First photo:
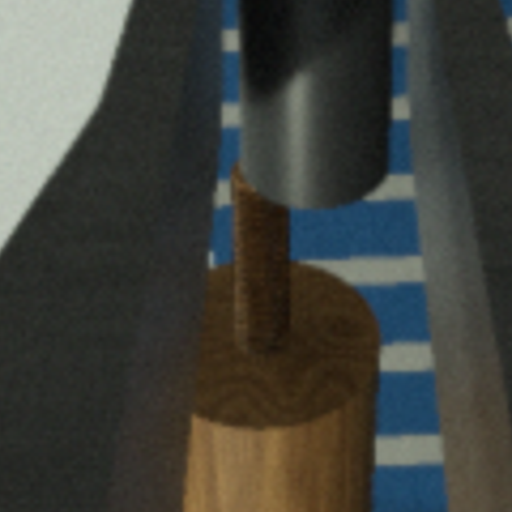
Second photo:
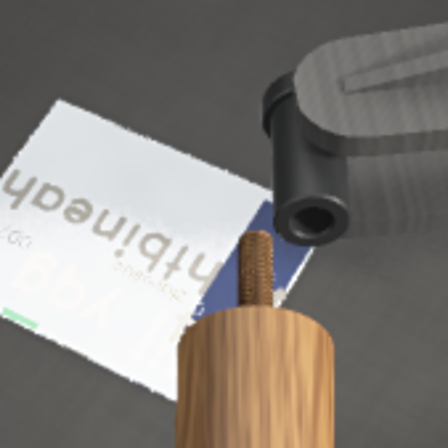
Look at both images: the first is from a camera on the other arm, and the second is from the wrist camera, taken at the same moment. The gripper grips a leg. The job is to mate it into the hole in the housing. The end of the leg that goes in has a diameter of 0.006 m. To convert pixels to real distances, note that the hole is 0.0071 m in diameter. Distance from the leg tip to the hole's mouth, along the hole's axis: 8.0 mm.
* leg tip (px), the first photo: (260, 170)
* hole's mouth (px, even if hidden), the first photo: (315, 165)
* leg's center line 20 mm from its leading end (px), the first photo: (262, 325)
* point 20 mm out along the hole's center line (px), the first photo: (315, 336)
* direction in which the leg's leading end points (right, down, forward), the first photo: [0.00, -0.90, -0.44]
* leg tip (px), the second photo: (255, 241)
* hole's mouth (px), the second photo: (312, 223)
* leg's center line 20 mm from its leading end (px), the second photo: (255, 343)
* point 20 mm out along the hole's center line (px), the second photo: (316, 320)
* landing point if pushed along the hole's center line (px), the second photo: (254, 202)
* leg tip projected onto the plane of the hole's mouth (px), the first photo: (259, 102)
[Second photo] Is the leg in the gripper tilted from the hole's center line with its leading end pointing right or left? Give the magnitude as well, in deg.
right, 1°
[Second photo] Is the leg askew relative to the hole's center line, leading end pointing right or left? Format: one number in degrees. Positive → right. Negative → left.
1
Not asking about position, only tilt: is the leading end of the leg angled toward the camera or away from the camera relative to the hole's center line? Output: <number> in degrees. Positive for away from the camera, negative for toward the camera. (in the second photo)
0
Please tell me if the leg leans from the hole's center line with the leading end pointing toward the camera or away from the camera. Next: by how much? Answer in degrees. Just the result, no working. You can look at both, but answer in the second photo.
0°
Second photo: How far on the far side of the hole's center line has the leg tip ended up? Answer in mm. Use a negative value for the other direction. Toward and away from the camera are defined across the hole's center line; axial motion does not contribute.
-5.9
